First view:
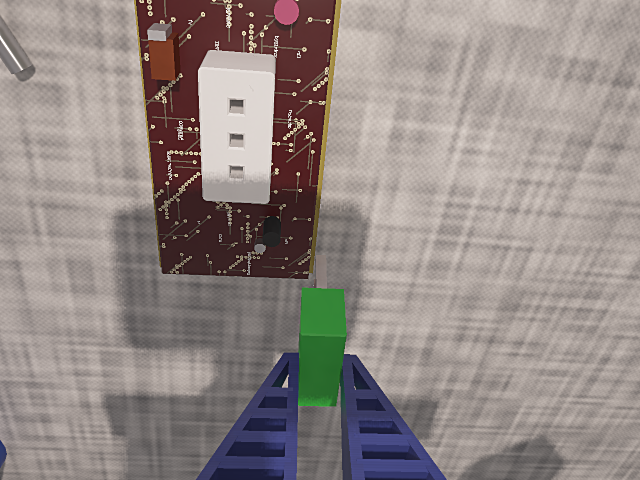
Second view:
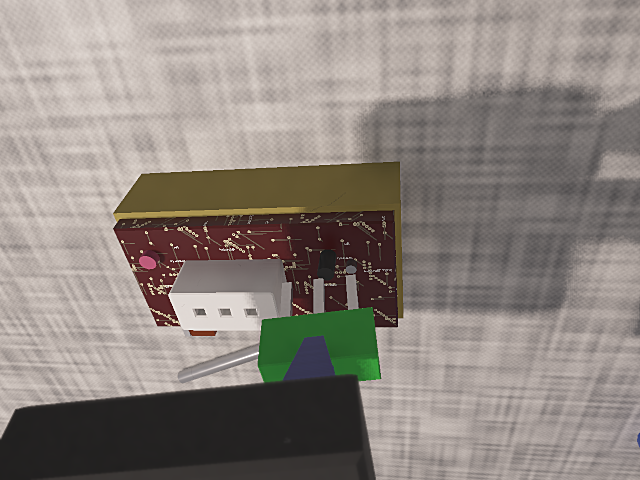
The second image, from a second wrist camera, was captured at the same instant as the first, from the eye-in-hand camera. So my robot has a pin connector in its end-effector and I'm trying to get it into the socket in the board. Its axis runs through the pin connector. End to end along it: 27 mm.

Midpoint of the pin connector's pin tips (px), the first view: [318, 282]
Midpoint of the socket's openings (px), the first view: [236, 141]
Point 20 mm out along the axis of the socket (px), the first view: [228, 181]
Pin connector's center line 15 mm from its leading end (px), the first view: [319, 329]
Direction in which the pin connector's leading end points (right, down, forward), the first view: [-0.01, -0.64, 0.77]
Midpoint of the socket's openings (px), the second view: [225, 313]
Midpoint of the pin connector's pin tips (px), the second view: [319, 282]
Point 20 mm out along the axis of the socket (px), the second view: [206, 367]
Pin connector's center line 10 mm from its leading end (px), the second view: [319, 312]
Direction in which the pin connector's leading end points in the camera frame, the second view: [-0.01, -0.64, 0.77]
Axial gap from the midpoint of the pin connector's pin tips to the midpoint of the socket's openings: 9.7 mm
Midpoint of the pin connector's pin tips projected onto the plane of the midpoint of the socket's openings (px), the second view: [323, 257]
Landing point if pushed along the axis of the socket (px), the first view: [316, 259]
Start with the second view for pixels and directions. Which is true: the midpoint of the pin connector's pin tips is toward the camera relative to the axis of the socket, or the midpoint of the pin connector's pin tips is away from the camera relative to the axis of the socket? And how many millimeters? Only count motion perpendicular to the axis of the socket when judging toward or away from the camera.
31.2 mm toward
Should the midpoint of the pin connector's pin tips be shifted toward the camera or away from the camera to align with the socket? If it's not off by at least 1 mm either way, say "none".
Away
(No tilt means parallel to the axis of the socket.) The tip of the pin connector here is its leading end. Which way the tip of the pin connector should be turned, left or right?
It should be turned to the right.
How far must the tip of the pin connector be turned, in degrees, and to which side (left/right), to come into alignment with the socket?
7 degrees, right
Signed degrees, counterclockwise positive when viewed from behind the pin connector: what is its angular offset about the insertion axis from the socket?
+2
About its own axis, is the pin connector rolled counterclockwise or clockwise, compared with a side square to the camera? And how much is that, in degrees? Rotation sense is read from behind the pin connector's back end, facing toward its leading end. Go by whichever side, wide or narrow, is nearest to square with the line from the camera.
8 deg counterclockwise
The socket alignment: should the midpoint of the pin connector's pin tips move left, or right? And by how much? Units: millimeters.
22.5 mm left
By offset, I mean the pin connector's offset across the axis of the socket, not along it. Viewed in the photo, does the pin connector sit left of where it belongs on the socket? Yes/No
No
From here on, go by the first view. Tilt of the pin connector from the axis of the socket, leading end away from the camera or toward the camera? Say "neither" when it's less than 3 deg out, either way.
Toward
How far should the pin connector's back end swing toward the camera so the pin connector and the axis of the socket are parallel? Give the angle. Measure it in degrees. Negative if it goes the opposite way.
+7
